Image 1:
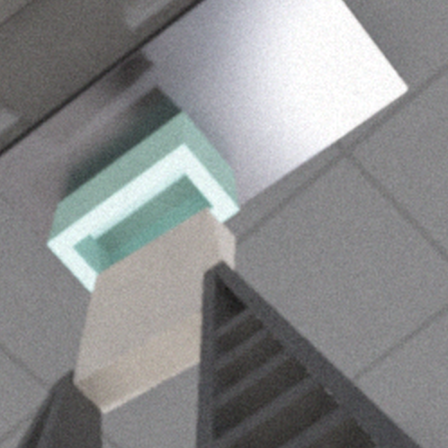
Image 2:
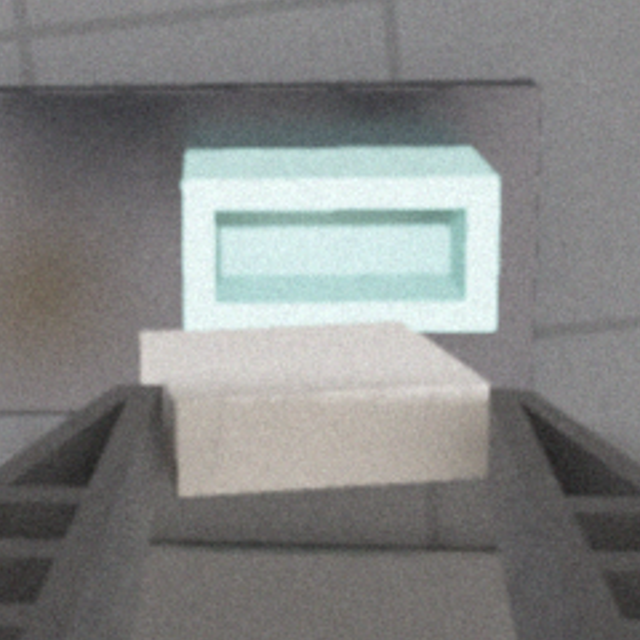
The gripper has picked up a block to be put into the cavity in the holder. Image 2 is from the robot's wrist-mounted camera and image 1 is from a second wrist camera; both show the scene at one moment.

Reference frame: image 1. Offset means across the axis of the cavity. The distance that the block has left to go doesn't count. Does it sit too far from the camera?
No.
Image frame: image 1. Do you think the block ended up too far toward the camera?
Yes
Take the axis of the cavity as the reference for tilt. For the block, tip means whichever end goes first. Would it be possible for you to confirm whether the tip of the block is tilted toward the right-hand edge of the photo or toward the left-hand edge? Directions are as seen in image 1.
It is tilted toward the right-hand edge.
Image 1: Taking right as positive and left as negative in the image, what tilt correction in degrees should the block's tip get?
-2.9°
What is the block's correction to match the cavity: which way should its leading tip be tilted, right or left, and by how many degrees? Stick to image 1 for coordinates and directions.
Left, 2.9 degrees
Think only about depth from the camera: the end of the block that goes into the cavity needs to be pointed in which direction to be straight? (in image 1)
Away from the camera
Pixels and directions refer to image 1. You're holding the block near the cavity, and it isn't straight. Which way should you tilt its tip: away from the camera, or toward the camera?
away
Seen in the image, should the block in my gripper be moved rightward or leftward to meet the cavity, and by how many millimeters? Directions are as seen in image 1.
Leftward, 4.4 mm
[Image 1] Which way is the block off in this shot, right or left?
It's off to the right.
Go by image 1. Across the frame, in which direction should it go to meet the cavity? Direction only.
left
